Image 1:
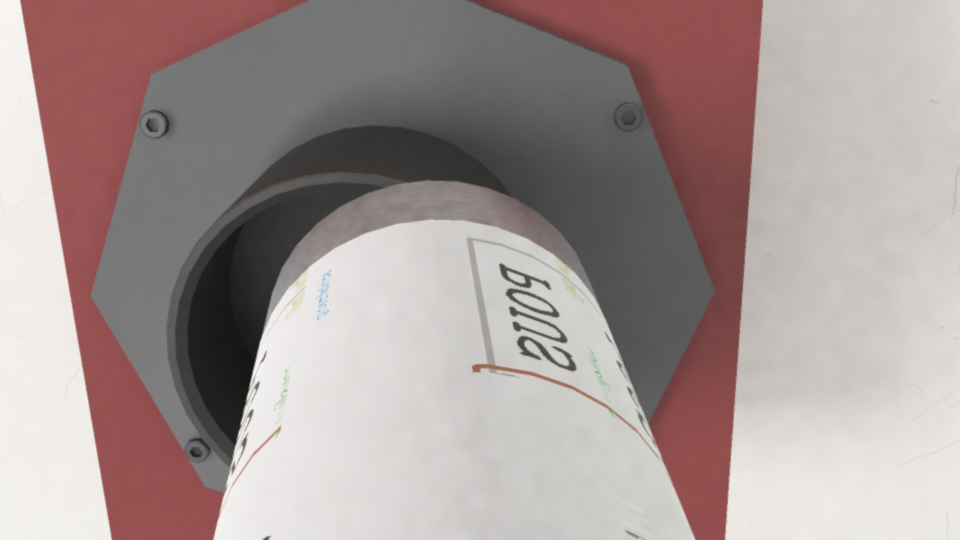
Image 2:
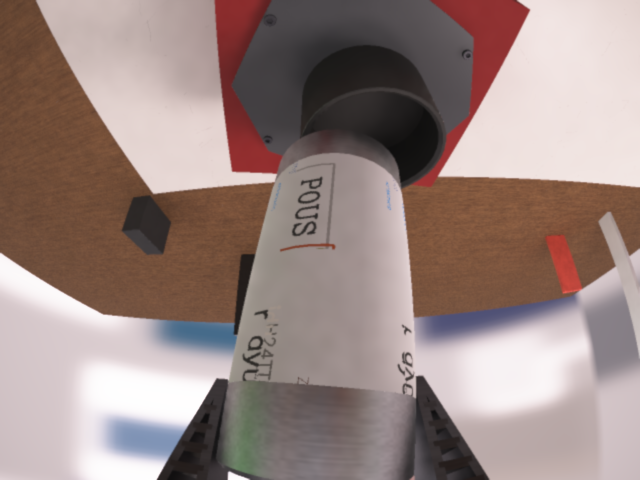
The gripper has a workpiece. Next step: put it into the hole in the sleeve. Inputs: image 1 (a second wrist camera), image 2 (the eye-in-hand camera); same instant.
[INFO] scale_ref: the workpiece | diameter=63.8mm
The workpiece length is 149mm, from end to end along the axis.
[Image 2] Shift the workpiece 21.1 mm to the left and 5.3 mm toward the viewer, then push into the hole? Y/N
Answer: No. That move goes the wrong way. Tilt the workpiece's tail end 4 deg to the right and 8 deg away from the viewer, pivoting on its leading end. Shift the workpiece 21.1 mm to the right and 5.3 mm toward the viewer. Then guide it straight in.
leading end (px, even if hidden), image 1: (433, 329)
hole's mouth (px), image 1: (353, 356)
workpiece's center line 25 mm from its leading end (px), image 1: (438, 398)
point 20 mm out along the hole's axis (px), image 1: (337, 399)
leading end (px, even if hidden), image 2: (338, 177)
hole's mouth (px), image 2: (374, 150)
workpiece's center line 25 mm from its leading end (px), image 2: (336, 212)
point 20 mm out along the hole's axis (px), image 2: (379, 177)
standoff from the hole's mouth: 12.2 mm
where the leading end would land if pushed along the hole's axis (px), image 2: (337, 161)
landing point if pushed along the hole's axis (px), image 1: (438, 306)
